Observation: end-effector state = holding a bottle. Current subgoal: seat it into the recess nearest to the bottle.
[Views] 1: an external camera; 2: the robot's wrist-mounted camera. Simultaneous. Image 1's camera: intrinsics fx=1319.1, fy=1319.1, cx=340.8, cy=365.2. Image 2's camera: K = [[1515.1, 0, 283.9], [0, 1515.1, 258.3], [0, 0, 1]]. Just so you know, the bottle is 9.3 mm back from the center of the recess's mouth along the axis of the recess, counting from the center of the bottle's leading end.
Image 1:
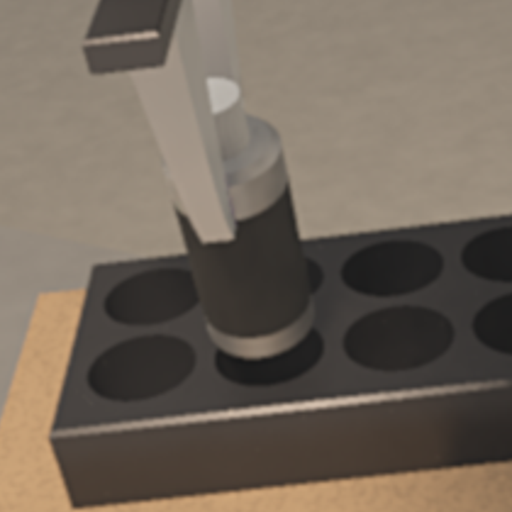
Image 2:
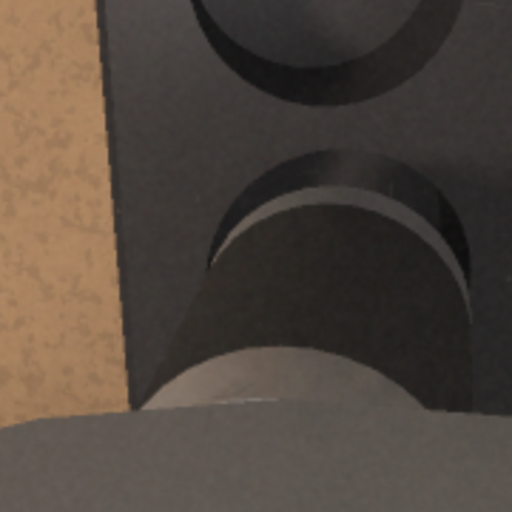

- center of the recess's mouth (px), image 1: [269, 352]
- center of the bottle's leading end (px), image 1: [262, 323]
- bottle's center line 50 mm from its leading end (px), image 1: [223, 159]
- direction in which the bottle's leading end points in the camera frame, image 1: [0.12, 0.68, 0.72]
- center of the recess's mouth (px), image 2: [339, 278]
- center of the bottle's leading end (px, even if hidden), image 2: [337, 307]
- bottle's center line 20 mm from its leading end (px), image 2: [318, 387]
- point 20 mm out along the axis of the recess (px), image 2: [359, 347]
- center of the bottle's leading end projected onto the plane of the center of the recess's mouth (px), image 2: [329, 278]
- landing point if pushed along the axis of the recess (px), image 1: [268, 354]
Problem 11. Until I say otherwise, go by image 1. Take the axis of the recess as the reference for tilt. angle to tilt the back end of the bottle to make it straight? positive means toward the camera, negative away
-10°
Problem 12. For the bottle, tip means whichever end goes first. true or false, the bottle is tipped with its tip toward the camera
false
